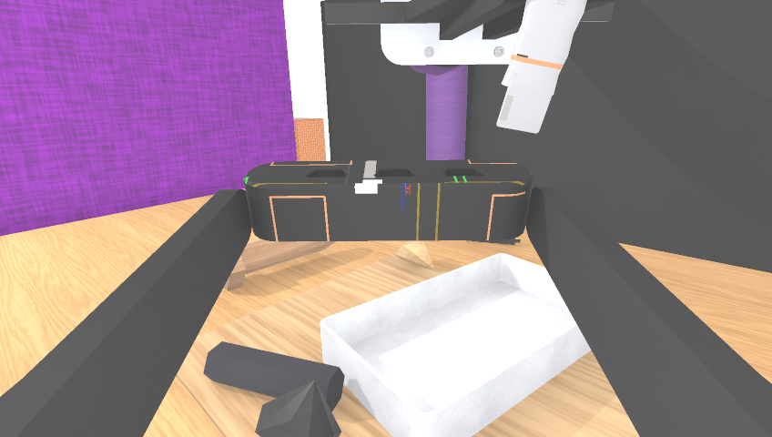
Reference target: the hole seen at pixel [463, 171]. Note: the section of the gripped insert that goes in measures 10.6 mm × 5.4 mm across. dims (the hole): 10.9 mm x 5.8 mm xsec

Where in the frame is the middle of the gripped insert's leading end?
(514, 127)
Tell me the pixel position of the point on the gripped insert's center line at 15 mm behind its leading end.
(536, 62)
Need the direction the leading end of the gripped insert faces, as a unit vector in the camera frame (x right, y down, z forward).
[-0.18, 0.87, 0.47]
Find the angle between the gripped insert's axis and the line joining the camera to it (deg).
79
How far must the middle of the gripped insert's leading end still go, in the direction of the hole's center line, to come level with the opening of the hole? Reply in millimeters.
12.3 mm
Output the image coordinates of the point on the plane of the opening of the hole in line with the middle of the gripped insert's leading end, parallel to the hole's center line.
(508, 174)
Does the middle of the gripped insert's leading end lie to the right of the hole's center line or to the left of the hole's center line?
right
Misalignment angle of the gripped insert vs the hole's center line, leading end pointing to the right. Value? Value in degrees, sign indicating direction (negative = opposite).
-11
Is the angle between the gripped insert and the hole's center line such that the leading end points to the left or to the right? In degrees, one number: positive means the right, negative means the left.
-11
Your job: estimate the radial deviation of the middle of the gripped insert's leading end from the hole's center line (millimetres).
11.5
